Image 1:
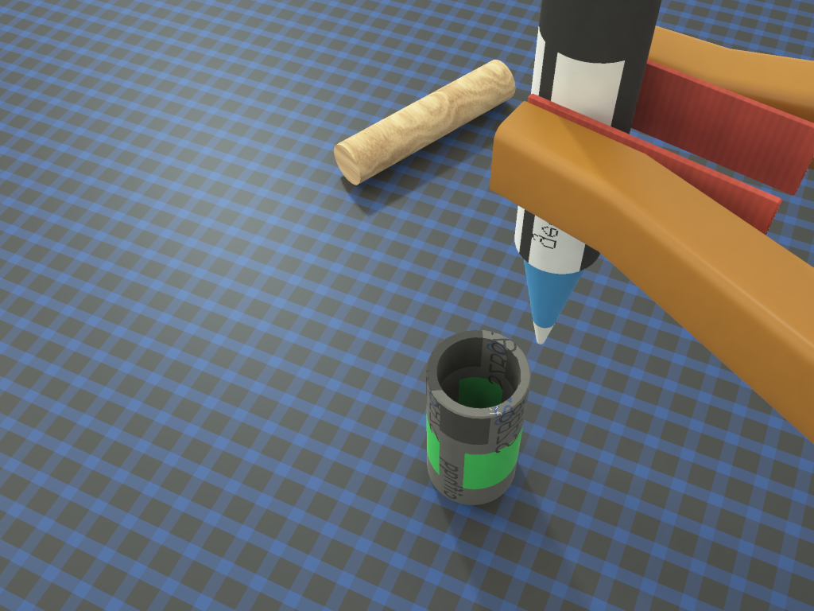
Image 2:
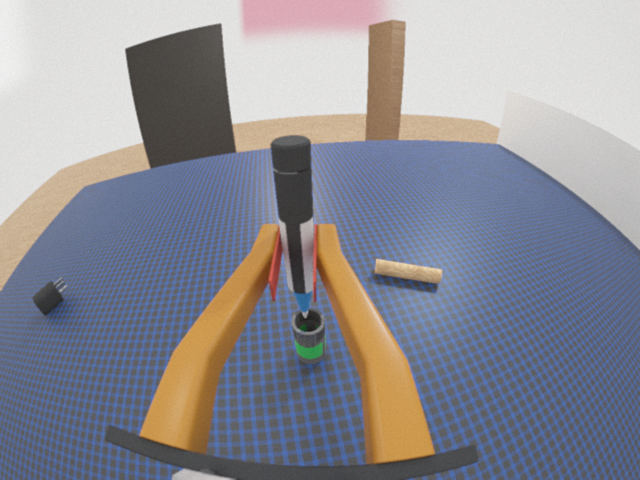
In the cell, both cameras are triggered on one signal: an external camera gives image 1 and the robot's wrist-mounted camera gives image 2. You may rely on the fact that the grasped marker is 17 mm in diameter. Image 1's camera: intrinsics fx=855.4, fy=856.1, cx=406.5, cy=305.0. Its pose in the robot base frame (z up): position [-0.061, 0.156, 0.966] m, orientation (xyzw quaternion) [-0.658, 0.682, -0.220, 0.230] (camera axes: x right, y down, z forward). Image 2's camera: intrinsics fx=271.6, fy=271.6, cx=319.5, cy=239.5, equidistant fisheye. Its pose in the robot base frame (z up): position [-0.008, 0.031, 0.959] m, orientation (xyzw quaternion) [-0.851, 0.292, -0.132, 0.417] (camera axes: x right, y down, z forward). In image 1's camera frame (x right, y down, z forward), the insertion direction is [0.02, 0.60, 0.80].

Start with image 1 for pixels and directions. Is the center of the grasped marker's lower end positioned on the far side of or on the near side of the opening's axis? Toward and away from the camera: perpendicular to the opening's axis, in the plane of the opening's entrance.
near side

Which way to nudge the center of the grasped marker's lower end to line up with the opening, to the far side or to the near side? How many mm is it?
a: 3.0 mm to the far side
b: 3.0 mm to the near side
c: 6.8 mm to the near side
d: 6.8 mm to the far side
d

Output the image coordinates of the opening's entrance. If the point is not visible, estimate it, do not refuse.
[478, 371]

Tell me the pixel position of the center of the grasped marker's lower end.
[540, 341]

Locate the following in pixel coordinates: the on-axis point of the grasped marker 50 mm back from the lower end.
[568, 184]

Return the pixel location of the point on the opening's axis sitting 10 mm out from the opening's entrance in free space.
[480, 350]

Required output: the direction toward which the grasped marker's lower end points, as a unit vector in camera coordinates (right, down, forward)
[0.02, 0.60, 0.80]

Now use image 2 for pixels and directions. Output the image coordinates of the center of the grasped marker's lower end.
[305, 316]

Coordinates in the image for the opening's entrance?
[308, 320]

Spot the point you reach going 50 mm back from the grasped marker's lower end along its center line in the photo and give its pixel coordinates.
[300, 264]

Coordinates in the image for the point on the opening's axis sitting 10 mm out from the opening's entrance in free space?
[307, 313]

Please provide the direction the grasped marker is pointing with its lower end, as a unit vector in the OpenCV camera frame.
[0.02, 0.79, 0.62]

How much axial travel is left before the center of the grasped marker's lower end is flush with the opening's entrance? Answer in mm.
26.8 mm

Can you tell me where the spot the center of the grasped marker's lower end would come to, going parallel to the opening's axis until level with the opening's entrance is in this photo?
[307, 337]

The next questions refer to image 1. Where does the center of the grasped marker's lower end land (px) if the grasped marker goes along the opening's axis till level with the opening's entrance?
[529, 401]
